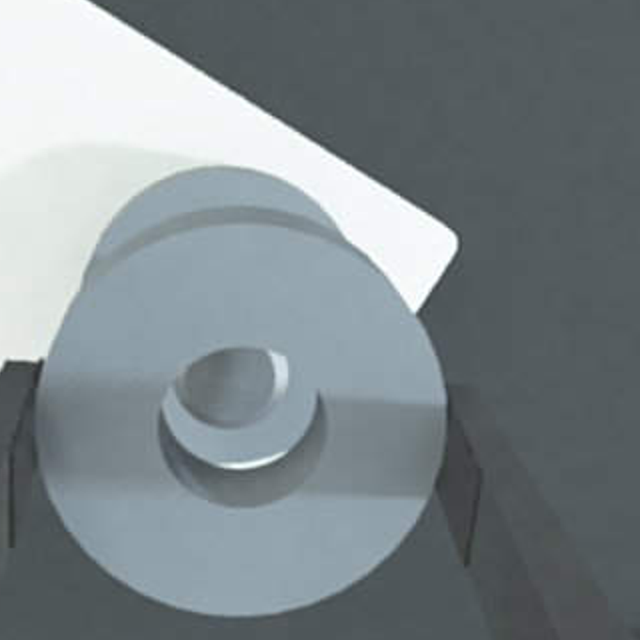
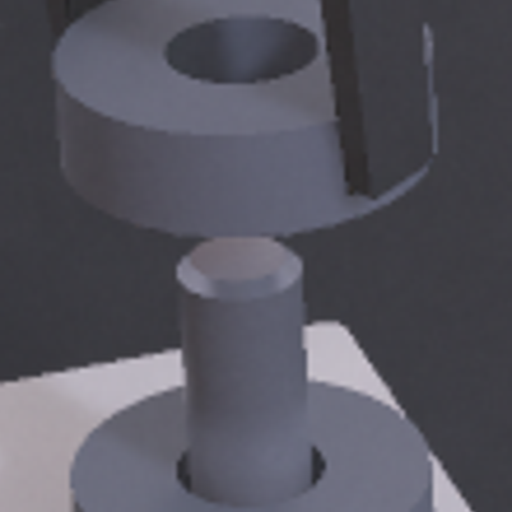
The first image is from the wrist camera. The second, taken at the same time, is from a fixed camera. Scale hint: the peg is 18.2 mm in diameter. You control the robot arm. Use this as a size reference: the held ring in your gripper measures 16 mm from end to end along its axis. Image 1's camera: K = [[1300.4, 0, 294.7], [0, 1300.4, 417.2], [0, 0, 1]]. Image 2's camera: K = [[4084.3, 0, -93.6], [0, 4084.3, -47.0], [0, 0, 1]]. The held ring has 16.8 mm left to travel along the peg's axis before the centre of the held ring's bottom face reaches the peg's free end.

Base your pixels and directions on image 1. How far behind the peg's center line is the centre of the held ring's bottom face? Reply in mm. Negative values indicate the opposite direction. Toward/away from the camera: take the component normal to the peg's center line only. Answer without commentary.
-2.1
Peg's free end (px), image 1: [230, 377]
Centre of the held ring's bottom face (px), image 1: [239, 394]
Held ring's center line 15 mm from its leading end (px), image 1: [242, 426]
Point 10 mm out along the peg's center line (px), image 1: [231, 395]
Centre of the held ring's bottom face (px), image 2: [247, 150]
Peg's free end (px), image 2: [238, 257]
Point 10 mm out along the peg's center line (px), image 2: [234, 196]
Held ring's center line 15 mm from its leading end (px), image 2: [242, 56]
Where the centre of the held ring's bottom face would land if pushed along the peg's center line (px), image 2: [253, 253]
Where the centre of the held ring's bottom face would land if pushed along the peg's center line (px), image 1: [235, 363]
